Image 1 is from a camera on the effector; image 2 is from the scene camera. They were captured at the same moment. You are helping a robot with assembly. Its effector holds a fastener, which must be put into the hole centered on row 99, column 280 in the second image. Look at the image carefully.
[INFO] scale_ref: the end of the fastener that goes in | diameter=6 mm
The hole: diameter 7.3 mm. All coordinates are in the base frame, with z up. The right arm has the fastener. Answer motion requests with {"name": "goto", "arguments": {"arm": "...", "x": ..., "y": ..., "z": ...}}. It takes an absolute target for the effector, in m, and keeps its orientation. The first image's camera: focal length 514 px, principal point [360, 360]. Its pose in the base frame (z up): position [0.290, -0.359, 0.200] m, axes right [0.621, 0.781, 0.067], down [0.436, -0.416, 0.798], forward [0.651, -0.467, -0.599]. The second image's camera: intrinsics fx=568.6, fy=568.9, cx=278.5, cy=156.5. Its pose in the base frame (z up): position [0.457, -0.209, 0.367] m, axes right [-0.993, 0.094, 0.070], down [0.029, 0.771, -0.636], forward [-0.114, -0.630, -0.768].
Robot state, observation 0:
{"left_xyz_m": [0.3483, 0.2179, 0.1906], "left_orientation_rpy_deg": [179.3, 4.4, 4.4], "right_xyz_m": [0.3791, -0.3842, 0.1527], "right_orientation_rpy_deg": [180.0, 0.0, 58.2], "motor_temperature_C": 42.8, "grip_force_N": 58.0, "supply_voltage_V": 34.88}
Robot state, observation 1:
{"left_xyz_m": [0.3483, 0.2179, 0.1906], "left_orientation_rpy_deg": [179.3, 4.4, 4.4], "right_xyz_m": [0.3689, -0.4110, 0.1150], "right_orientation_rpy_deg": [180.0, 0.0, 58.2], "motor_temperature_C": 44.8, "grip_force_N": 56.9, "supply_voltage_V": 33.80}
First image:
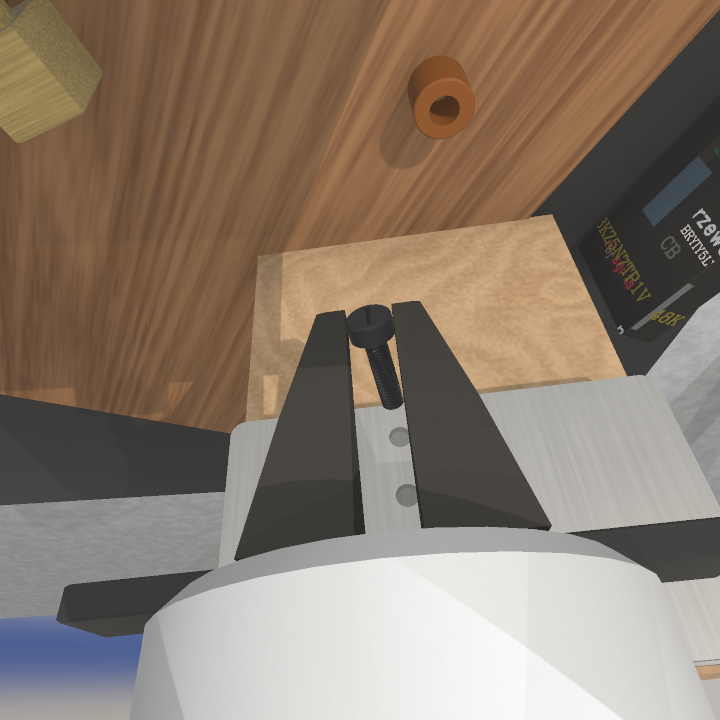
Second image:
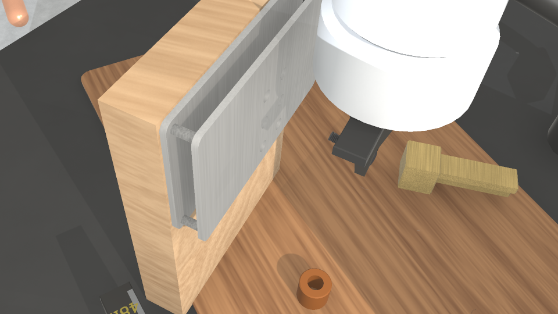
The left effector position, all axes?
[0.3483, 0.2179, 0.1906]
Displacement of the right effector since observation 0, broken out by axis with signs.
[-0.0102, -0.0268, -0.0377]
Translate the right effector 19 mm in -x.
{"name": "goto", "arguments": {"arm": "right", "x": 0.3499, "y": -0.4110, "z": 0.1150}}
